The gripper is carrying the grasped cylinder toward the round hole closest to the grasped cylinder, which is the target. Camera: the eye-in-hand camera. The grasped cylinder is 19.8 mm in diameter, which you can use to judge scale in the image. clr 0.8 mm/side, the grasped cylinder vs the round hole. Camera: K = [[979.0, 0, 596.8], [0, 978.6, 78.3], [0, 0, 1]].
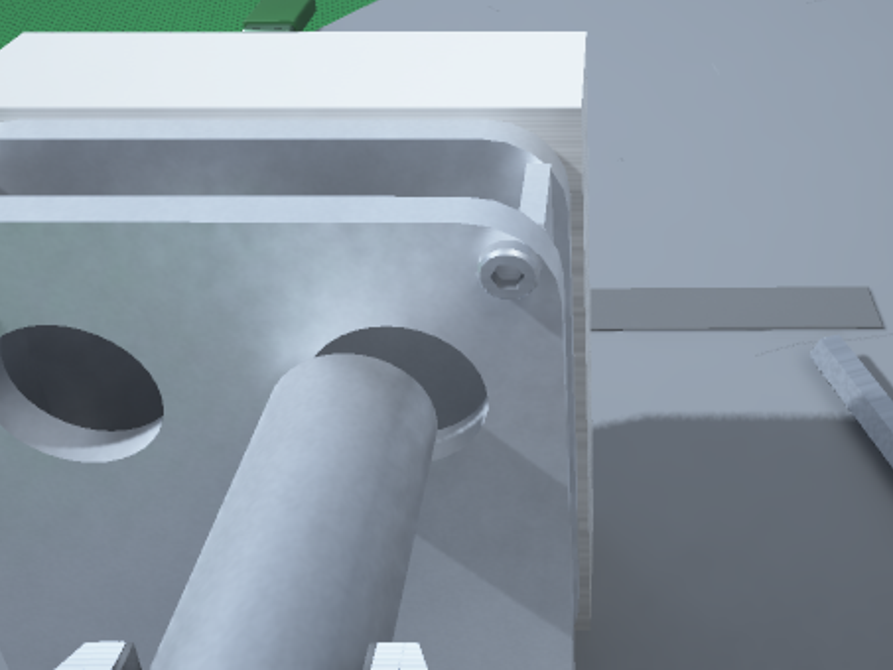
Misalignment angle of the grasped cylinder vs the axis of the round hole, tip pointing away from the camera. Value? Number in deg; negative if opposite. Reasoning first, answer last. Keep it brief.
If it were straight, the grasped cylinder would be seen about 48° from end-on
It's seen about 45° from end-on
Its rear end leans 48 - 45 = 3° toward the camera, so its tip points away from the camera
Answer: 3
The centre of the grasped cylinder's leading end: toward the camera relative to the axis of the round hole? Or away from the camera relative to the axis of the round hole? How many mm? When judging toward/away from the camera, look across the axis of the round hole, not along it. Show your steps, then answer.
Tip at [352, 420], round hole at [395, 398]
Gap along the axis ≈ 0.6 mm
Pushed straight in, it lands at [354, 417]
Its miss has a component of 28.2 px away from the camera
Scale that way ≈ 6.27 px/mm
Offset = 28.2 / 6.27 = 4.5 mm
Answer: Away, 4.5 mm
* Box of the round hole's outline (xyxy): [303, 327, 487, 463]
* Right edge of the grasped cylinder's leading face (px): [434, 440]
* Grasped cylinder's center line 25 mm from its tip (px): [290, 614]
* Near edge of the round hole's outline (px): [416, 330]
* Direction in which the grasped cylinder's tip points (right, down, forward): [0.01, -0.41, 0.91]
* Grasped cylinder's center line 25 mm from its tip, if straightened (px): [289, 621]
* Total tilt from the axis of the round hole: 2 degrees
